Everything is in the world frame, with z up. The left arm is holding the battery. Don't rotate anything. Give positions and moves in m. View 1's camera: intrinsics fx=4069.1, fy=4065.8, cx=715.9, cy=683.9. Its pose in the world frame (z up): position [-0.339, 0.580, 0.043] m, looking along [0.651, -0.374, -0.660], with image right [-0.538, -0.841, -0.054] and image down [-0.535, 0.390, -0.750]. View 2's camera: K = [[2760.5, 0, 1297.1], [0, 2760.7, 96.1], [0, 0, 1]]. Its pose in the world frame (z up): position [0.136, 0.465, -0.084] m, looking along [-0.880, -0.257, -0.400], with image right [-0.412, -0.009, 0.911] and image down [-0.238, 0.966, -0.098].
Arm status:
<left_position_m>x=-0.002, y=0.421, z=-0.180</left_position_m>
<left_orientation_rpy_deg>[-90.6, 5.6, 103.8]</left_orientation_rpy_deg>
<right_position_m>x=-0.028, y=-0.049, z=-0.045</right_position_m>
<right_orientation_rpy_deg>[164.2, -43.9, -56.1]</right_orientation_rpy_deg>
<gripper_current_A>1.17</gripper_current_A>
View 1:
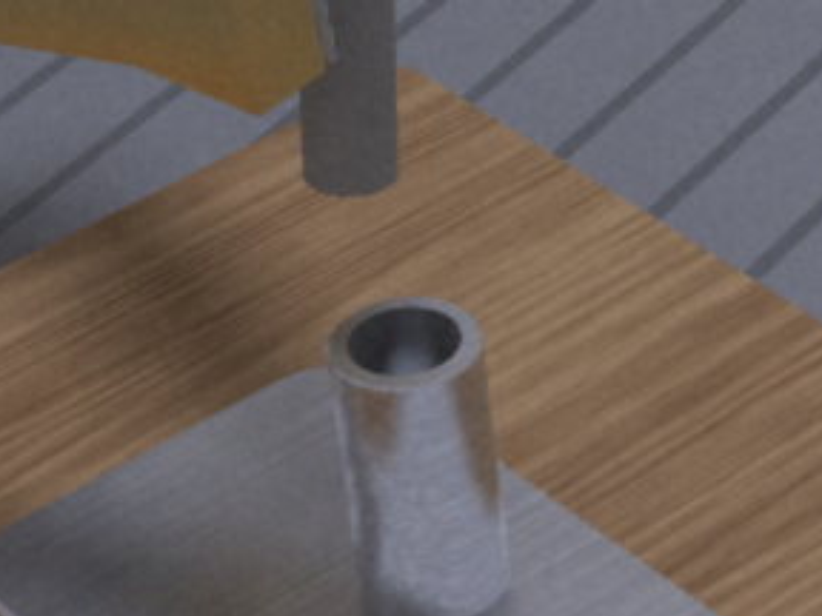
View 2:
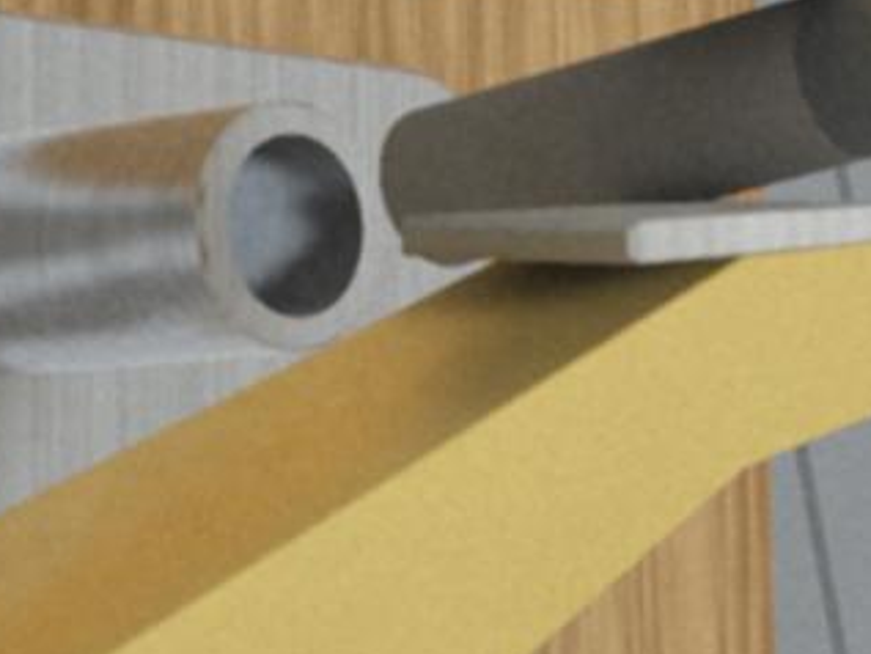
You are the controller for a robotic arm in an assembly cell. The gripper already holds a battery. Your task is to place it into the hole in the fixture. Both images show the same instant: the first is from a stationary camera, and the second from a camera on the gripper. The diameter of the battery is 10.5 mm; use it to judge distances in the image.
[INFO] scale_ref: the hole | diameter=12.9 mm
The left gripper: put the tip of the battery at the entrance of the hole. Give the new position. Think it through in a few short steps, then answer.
Now at x=-0.002, y=0.421, z=-0.180
Move by x=-0.007, y=-0.001, z=-0.018
x: -0.002 - 0.007 = -0.009
y: 0.421 - 0.001 = 0.420
z: -0.180 - 0.018 = -0.198
=> x=-0.009, y=0.420, z=-0.198
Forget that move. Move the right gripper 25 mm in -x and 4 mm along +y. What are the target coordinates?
x=-0.053, y=-0.045, z=-0.045
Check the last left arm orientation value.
[-90.6, 5.6, 103.8]
